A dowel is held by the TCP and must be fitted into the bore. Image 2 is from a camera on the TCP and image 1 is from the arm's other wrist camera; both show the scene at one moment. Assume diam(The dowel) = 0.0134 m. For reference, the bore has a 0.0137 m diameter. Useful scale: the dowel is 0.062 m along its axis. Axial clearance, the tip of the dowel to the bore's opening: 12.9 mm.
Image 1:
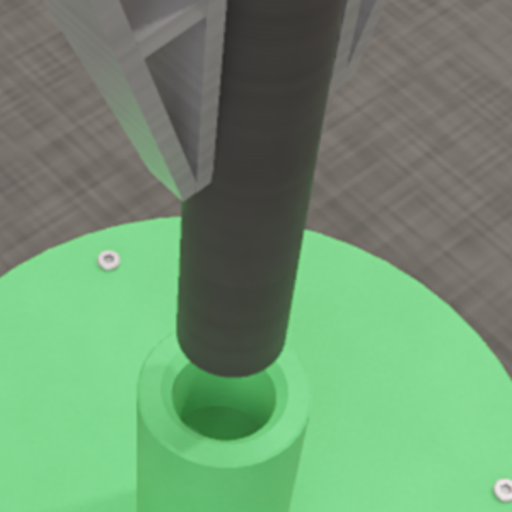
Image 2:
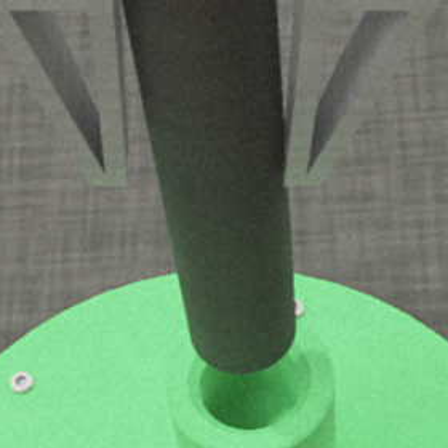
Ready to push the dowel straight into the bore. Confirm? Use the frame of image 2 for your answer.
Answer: Yes. It's lined up and straight, so push it straight in.
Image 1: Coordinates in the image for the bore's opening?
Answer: (224, 389)
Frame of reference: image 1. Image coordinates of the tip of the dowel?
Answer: (231, 331)
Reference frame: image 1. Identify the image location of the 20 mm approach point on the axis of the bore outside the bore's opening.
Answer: (234, 295)
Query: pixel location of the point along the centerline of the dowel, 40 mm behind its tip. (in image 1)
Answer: (257, 84)
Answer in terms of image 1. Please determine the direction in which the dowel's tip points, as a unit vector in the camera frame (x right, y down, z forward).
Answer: [-0.07, 0.51, 0.86]
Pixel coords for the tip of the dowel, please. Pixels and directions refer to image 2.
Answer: (242, 327)
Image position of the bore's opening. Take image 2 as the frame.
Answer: (249, 379)
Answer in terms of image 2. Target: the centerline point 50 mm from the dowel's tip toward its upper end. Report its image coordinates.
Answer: (203, 29)
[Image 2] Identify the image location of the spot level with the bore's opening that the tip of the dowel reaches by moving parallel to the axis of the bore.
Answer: (249, 379)
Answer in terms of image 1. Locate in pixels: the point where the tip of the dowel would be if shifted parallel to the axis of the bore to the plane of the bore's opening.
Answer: (225, 390)
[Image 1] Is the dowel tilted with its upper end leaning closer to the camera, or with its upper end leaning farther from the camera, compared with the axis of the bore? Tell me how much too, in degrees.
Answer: 0°
